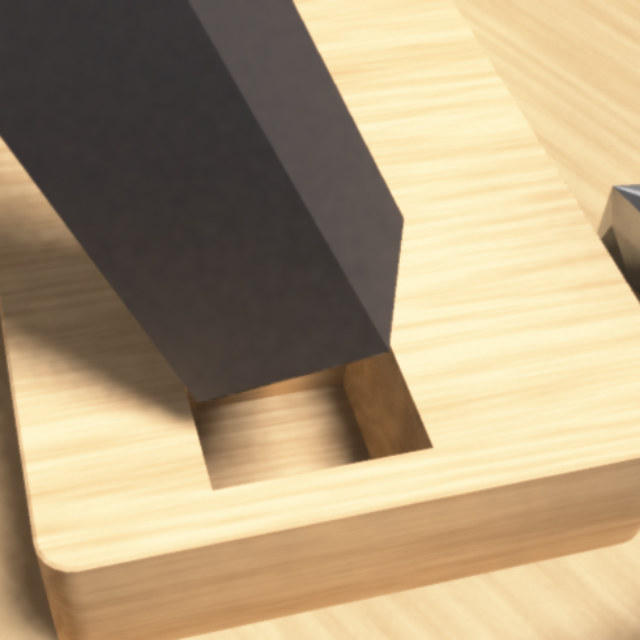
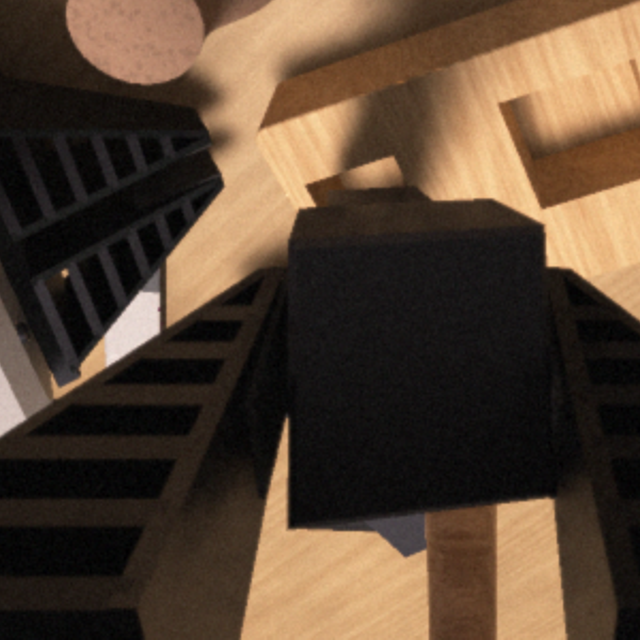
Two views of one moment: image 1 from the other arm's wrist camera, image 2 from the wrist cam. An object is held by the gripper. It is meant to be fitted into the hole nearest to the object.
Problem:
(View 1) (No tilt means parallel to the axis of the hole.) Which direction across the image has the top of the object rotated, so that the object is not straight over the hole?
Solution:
Left
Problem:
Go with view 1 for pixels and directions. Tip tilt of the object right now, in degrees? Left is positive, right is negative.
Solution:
-32.4°
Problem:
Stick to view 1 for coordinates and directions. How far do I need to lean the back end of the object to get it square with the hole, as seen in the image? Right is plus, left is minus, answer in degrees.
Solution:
32.4°
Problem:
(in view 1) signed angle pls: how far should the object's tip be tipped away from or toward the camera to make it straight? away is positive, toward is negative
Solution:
+10.1°
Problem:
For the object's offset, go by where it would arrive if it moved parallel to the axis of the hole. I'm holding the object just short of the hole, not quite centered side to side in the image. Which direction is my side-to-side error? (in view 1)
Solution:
Rightward.
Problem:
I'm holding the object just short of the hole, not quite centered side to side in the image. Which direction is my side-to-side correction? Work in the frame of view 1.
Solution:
Leftward.
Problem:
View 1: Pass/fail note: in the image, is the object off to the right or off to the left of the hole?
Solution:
Off to the right
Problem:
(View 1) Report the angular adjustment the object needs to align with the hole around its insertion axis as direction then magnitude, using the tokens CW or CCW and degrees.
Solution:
CCW 22.1
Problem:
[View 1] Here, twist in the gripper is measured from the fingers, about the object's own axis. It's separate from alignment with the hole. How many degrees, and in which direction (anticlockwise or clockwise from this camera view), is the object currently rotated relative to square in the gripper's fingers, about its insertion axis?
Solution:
1.7°, anticlockwise
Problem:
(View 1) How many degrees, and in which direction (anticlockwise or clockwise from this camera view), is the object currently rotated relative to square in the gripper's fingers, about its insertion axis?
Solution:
1.7°, anticlockwise
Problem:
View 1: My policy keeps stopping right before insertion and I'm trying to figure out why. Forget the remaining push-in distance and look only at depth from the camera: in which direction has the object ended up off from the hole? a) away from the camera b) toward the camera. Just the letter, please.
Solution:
a
